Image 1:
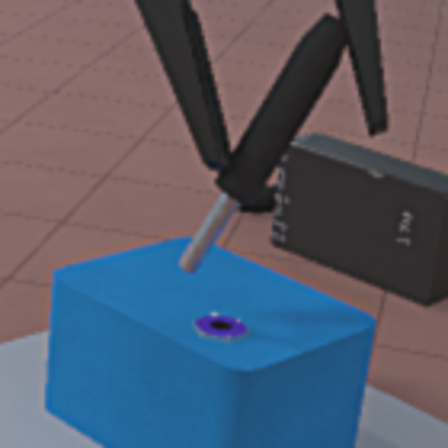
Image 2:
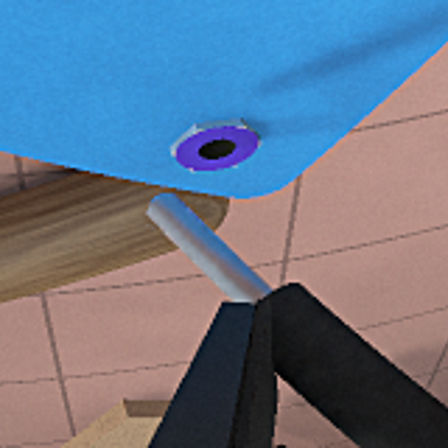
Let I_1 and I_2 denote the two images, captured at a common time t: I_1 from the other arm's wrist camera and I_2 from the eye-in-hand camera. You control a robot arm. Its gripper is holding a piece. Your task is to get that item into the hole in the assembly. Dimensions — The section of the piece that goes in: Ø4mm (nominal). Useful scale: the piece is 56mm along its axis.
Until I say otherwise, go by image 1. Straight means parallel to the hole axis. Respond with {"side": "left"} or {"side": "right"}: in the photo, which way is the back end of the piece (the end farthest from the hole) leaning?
{"side": "right"}
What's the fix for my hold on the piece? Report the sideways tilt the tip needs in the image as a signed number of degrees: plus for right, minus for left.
25°
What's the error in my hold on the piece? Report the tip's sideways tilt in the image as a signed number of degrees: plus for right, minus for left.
-25°
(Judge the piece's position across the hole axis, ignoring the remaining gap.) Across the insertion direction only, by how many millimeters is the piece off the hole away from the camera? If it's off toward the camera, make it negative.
+5.4 mm
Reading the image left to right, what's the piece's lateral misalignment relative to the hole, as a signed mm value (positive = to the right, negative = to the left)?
-7.9 mm
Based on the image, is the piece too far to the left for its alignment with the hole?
Yes
